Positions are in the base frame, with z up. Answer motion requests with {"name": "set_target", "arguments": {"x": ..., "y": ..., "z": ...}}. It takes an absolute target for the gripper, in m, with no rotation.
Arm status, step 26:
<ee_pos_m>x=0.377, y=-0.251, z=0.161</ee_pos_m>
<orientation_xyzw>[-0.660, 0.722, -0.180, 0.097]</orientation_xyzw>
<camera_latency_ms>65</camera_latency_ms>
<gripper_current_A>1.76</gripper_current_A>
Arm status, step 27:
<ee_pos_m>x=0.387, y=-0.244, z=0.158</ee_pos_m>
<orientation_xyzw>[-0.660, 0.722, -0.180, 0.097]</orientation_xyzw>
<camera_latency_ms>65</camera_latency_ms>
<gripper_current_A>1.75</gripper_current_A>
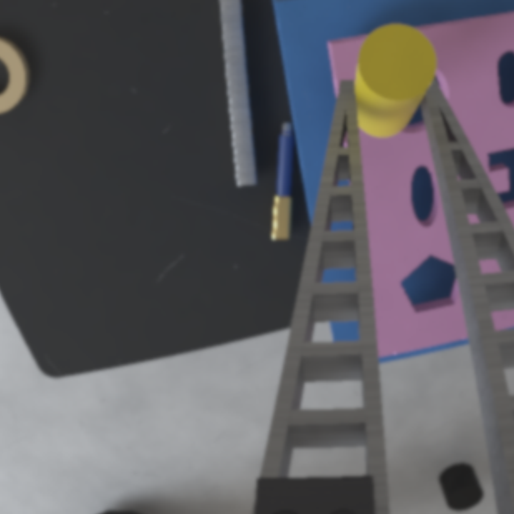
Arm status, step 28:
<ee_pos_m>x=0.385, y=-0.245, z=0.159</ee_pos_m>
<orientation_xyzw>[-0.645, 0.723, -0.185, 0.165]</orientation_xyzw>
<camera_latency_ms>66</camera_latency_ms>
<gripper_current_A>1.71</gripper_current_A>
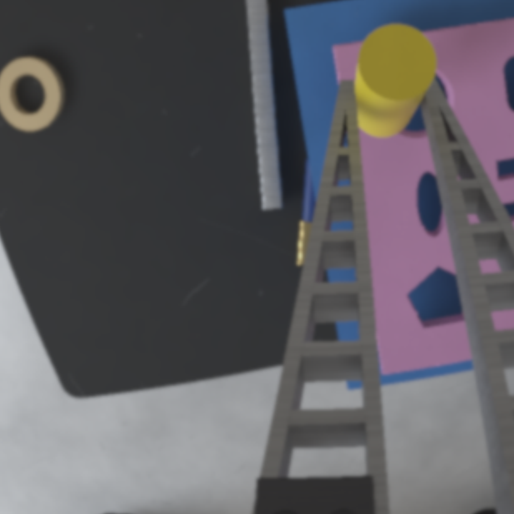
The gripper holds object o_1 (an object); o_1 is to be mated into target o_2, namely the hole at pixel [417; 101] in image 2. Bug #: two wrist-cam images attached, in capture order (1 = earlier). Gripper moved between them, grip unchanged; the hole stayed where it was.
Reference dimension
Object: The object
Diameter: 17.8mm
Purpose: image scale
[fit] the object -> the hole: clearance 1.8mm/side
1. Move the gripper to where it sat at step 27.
{"name": "set_target", "arguments": {"x": 0.387, "y": -0.244, "z": 0.158}}
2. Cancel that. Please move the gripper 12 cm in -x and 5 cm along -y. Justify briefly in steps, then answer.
Now at x=0.385, y=-0.245, z=0.159
Move by x=-0.120, y=-0.050, z=0.000
x: 0.385 - 0.120 = 0.265
y: -0.245 - 0.050 = -0.295
z: 0.159 + 0.000 = 0.159
Answer: {"name": "set_target", "arguments": {"x": 0.265, "y": -0.295, "z": 0.159}}
